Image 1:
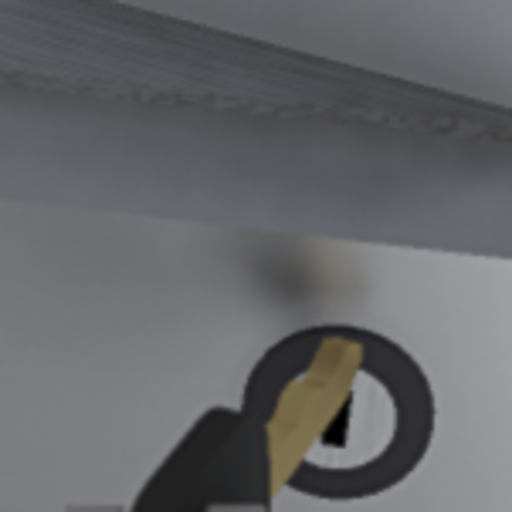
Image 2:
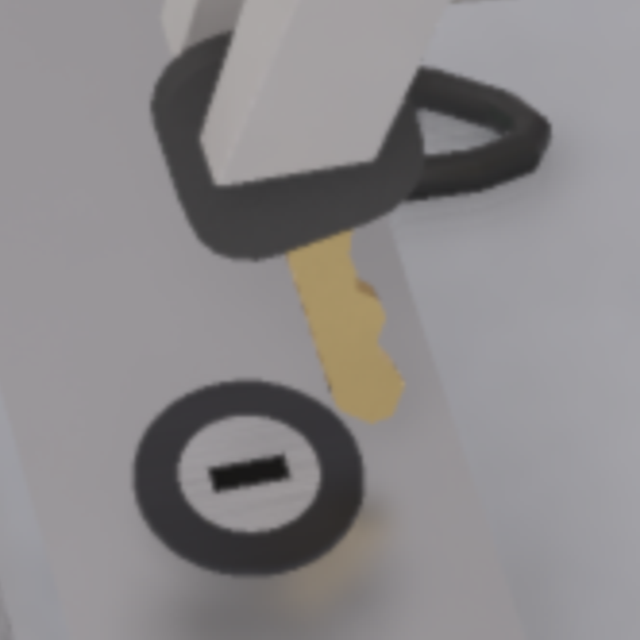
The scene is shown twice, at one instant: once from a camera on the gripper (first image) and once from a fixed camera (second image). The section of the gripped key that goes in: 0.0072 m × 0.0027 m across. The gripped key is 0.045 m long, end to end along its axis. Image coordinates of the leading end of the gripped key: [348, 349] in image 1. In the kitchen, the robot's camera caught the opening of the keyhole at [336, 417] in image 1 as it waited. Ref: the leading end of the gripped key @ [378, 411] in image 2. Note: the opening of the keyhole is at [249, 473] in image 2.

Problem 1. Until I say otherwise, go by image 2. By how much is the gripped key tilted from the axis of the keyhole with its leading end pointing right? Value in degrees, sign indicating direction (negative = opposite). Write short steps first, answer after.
Leading end at [378, 411]
20 mm back along its center line: [326, 249]
If it were straight, that would be at [386, 286]
The difference has a component of 61.7 px left
At about 10.99 px/mm, that's 61.7 / 10.99 = 5.6 mm
Its back end leans asin(5.6 / 20) = 16° that way, so its leading end points right
Answer: +16

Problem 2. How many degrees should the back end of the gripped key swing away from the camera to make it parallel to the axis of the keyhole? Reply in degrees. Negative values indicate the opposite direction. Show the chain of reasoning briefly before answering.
Leading end at [378, 411]
20 mm back along its center line: [326, 249]
If it were straight, that would be at [386, 286]
The difference has a component of 42.1 px away from the camera
At about 8.79 px/mm, that's 42.1 / 8.79 = 4.8 mm
Its back end leans asin(4.8 / 20) = 14° that way, so its leading end points toward the camera
Answer: -14

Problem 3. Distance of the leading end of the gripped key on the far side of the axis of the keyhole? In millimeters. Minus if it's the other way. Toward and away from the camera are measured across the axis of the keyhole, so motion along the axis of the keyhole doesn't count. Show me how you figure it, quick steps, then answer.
Image 2: leading end at [378, 411], keyhole at [249, 473]
Image 1: leading end at [348, 349], keyhole at [336, 417]
Let g be the gap along the axis, d the offset away from image 2's camera, and s the offset to the right in image 2
s ≈ 11.8 mm
In image 2 it looks 6.4 mm out along the axis: 0.56 g + 0.83 d - 0.02 s = 6.4
In image 1 it looks 0.0 mm across the axis (right is positive): -0.97 d + 0.25 s = 0.0
Solving: g = 7.3 mm, d = 3.0 mm
Answer: +3.0

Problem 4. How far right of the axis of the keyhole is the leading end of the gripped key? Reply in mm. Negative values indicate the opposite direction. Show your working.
Leading end at [378, 411], keyhole at [249, 473]
Gap along the axis ≈ 7.2 mm
Pushed straight in, it lands at [375, 454]
Its miss has a component of 124.4 px right
Scale that way ≈ 10.58 px/mm
Offset = 124.4 / 10.58 = 11.8 mm
Answer: +11.8

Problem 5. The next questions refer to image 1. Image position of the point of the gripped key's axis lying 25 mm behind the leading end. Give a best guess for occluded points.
[242, 491]

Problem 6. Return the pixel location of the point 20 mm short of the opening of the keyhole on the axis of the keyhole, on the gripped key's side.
[320, 508]

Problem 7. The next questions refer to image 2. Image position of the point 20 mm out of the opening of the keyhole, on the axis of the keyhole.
[253, 351]

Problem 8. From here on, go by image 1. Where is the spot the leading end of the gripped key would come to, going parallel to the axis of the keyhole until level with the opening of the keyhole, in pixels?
[353, 321]
